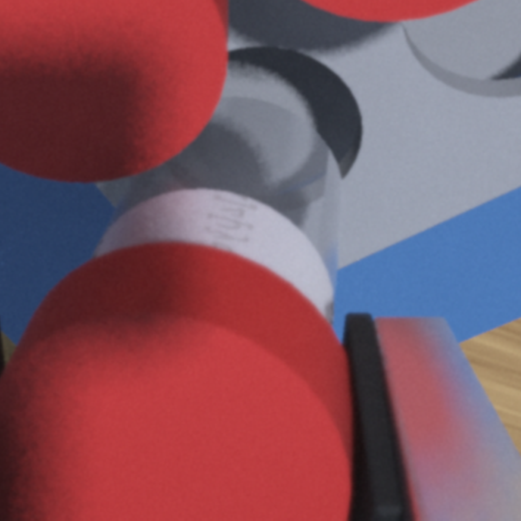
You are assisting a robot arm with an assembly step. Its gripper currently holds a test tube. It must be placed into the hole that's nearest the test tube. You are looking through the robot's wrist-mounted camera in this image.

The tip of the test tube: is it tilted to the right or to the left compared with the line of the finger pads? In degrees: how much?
9° right
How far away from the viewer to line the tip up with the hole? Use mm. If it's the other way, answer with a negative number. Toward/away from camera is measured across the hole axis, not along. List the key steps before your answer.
Tip at (238, 191), hole at (259, 134)
Gap along the axis ≈ 14.2 mm
Pushed straight in, it lands at (238, 130)
Its miss has a component of 4.6 px toward the viewer
Scale that way ≈ 5.83 px/mm
Offset = 4.6 / 5.83 = 0.8 mm
So: 0.8
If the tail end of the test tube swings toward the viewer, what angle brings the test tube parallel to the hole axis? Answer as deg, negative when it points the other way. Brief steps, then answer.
Tip at (238, 191)
50 mm back along its center line: (178, 413)
If it were straight, that would be at (239, 501)
The difference has a component of 75.8 px toward the viewer
At about 7.02 px/mm, that's 75.8 / 7.02 = 10.8 mm
Its tail end leans asin(10.8 / 50) = 12° that way, so its tip points away from the viewer
So: -12
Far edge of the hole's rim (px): (260, 214)
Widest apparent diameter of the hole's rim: 204 px
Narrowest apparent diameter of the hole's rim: 167 px
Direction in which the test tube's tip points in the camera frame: [0.16, -0.37, 0.91]
